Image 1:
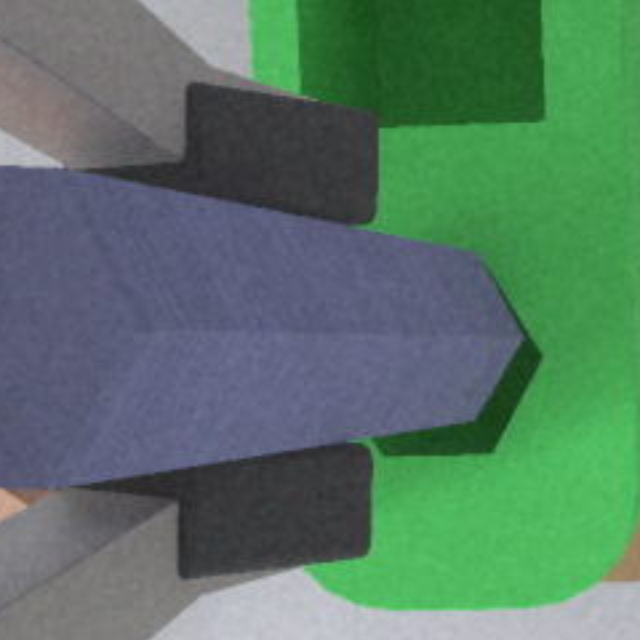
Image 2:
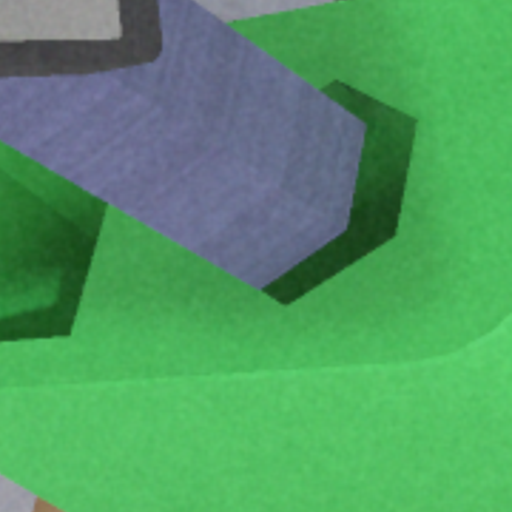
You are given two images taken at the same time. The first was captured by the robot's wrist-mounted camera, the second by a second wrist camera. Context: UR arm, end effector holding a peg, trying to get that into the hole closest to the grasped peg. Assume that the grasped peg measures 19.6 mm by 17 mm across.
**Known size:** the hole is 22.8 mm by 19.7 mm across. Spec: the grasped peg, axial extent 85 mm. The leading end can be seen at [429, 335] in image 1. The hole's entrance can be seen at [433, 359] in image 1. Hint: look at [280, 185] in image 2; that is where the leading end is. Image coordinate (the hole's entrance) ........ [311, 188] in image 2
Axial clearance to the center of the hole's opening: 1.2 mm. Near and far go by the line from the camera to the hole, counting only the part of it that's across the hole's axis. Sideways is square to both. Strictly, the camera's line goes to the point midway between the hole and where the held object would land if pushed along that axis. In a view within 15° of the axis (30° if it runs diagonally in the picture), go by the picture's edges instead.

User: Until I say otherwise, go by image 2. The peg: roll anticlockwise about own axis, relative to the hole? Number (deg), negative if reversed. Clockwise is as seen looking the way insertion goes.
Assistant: -3

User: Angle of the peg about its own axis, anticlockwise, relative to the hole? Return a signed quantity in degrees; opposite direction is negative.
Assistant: -3

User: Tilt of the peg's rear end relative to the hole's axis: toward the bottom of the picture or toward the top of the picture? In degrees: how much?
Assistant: 6 degrees down

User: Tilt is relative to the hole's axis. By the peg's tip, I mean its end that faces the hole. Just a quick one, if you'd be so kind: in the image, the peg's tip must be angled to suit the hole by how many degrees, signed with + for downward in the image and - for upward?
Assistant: +6°

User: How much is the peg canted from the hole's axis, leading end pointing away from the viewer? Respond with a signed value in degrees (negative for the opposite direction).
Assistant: -1

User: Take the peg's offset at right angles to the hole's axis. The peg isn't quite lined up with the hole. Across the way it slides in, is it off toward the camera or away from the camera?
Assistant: away

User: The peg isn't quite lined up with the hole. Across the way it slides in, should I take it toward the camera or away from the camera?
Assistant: toward

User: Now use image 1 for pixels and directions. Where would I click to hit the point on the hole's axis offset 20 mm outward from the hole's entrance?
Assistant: [387, 377]

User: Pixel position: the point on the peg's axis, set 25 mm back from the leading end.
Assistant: [346, 333]

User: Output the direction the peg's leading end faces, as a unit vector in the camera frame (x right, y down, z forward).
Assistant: [0.16, 0.00, 0.99]

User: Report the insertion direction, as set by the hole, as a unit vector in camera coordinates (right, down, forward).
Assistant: [0.08, -0.07, 0.99]

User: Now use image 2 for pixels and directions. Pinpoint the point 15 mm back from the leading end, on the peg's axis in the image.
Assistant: [169, 113]

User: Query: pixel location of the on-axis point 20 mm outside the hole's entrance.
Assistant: [180, 70]

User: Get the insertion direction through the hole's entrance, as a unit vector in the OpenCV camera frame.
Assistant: [0.51, 0.55, 0.66]

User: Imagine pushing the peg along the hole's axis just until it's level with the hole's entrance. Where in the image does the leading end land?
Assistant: [287, 192]

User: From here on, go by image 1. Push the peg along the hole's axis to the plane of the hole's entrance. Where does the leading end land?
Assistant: [432, 334]

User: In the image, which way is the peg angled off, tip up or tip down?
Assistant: Tip down

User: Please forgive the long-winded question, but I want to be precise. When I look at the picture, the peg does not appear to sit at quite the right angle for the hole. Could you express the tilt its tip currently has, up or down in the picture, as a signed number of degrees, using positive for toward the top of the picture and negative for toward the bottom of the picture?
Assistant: -4°
